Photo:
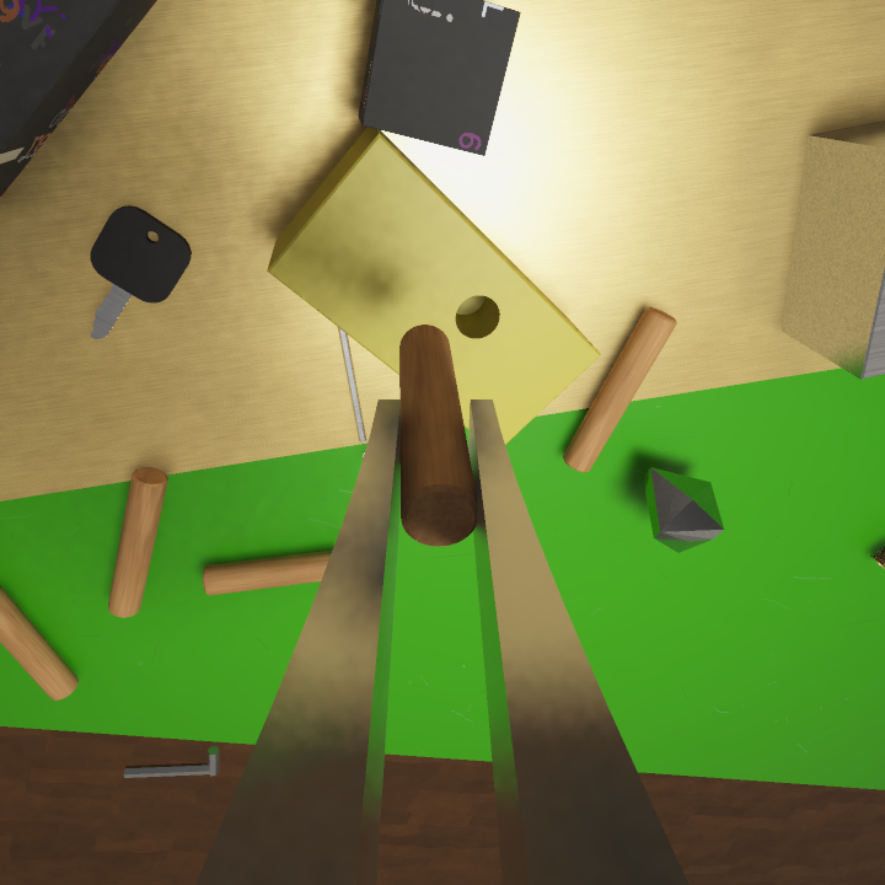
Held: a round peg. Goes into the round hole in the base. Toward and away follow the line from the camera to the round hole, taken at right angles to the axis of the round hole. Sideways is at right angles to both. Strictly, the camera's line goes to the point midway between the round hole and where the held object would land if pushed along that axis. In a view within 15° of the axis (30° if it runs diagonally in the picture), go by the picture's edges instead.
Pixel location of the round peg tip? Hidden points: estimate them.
(424, 347)

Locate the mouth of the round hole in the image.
(477, 317)

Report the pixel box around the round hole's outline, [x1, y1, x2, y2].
[455, 295, 499, 338]

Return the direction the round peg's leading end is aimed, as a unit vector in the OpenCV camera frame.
[-0.06, -0.52, 0.85]

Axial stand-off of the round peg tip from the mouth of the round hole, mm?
38.4 mm

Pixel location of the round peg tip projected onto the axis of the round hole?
(504, 365)

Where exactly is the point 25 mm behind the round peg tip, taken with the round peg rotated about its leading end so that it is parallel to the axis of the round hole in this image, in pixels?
(437, 388)

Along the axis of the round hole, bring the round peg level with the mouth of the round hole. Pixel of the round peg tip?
(409, 300)

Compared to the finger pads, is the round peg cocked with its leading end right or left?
left

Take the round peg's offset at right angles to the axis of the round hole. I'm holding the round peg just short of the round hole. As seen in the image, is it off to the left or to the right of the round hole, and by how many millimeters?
To the left, 17.8 mm

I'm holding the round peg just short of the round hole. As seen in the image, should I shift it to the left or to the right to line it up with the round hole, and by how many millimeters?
To the right, 17.8 mm

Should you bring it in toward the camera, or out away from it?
Out away from it

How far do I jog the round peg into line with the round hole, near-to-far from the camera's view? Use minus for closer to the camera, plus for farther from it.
+14.9 mm

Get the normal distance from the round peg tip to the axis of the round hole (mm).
23.2
